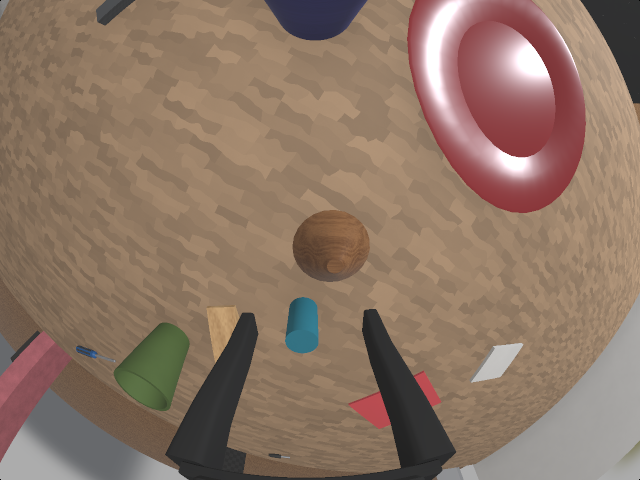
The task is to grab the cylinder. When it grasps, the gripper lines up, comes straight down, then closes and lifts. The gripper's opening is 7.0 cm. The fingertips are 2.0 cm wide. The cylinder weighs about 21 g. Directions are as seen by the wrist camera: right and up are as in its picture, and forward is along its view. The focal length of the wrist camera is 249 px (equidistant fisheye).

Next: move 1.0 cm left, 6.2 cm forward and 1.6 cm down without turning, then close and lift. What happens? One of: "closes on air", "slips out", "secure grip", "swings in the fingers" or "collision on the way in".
secure grip

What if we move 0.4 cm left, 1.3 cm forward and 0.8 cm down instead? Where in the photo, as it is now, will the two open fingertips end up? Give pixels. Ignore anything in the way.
[255, 328] and [353, 326]

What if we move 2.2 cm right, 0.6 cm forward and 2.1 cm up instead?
[289, 293] and [393, 288]

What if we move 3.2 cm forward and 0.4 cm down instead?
[266, 315] and [355, 313]

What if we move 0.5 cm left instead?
[249, 324] and [355, 321]

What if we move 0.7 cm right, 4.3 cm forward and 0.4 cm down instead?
[277, 312] and [361, 309]

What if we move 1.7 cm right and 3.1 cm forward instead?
[288, 312] and [377, 308]

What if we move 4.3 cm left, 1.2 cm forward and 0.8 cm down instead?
[206, 325] and [298, 327]
